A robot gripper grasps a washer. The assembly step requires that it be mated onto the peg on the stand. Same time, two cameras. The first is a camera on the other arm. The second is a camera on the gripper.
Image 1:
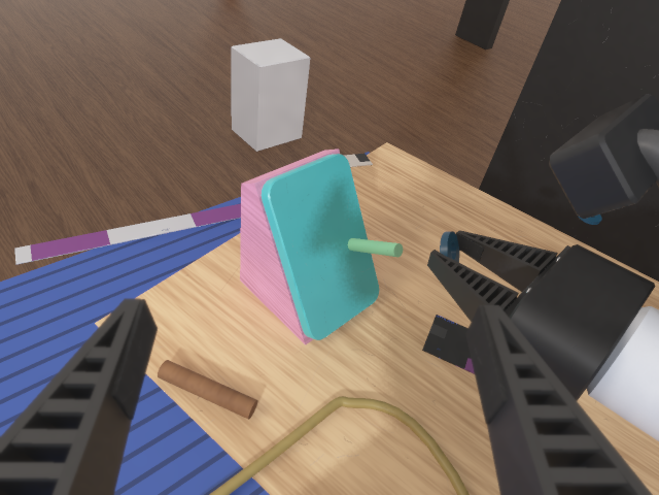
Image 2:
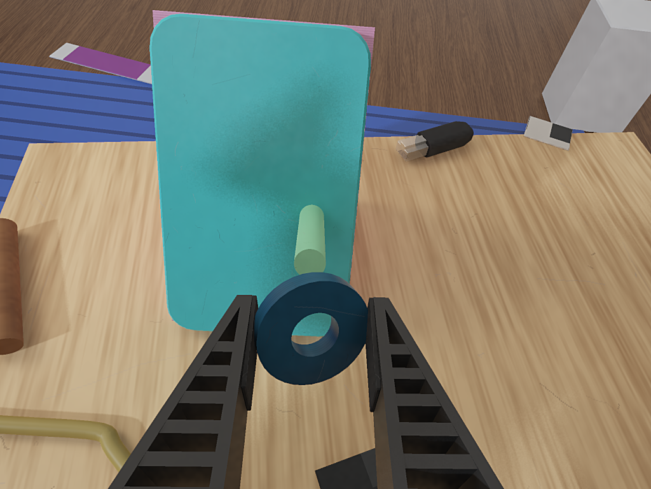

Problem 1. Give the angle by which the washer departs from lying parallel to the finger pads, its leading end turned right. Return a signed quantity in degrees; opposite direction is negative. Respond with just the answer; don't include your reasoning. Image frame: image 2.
-19
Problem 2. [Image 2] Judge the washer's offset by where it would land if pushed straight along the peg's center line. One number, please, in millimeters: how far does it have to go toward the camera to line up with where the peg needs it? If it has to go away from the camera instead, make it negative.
-3.4 mm
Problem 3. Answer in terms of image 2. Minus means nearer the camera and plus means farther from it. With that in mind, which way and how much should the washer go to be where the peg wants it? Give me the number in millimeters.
+3.4 mm
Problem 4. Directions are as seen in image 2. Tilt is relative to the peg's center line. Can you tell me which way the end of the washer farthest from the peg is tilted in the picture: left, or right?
Right
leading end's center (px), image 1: (446, 251)
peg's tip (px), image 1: (398, 250)
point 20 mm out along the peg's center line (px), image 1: (422, 253)
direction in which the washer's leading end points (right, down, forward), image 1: [-0.84, 0.05, 0.54]
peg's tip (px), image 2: (309, 263)
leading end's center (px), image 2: (308, 323)
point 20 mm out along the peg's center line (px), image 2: (308, 296)
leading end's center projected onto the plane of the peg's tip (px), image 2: (311, 253)
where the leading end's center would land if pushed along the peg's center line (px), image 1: (397, 245)
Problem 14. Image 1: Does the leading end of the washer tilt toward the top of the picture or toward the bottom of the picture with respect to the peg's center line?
down
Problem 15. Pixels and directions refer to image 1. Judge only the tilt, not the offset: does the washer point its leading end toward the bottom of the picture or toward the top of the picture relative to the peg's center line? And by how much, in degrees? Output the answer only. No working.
9 degrees down
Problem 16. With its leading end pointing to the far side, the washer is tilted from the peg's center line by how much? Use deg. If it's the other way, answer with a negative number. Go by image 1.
-16
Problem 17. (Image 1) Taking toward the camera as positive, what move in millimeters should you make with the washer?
-1.4 mm
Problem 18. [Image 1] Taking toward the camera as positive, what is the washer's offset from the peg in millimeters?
1.4 mm
